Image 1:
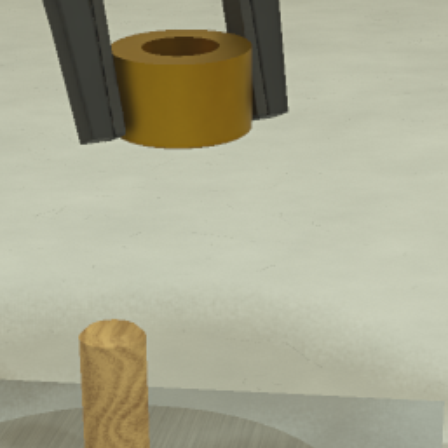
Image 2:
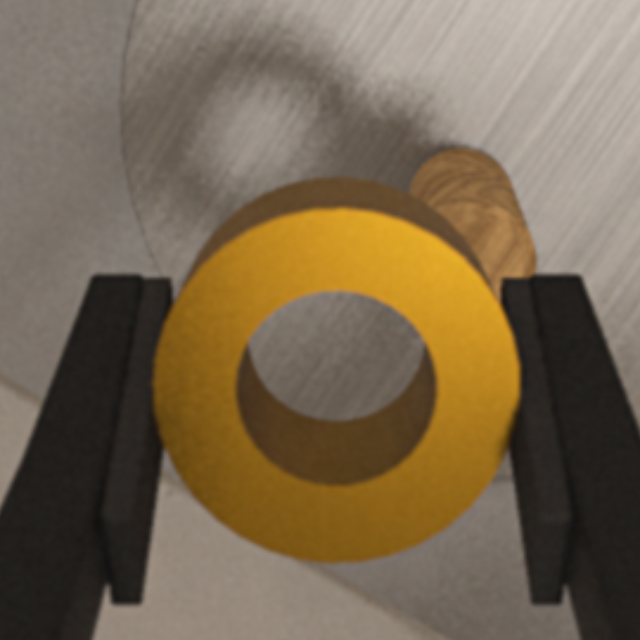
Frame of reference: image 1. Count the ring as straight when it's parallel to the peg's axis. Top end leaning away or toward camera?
toward
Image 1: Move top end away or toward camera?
away
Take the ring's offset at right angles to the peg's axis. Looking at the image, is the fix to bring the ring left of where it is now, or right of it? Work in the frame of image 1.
The fix is to bring it left.
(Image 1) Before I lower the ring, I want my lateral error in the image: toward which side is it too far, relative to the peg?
The right.
